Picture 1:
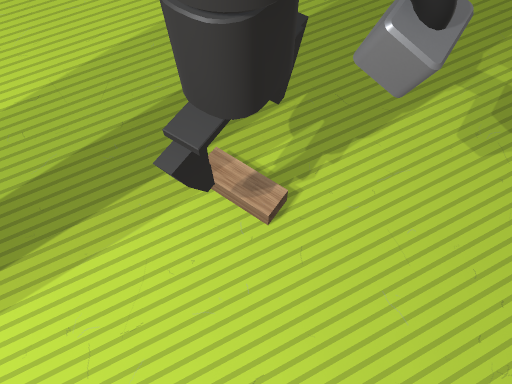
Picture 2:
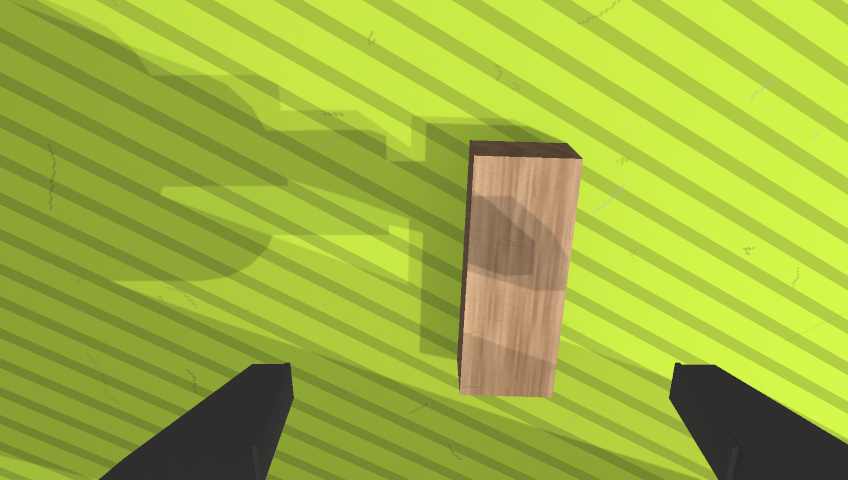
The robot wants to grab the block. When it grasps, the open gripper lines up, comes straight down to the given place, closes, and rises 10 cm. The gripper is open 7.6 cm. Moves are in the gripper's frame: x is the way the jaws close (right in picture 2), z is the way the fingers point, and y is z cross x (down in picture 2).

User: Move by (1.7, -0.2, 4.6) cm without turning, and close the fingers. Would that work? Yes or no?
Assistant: Yes

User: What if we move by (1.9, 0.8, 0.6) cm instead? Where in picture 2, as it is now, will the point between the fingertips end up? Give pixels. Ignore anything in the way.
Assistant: (565, 395)
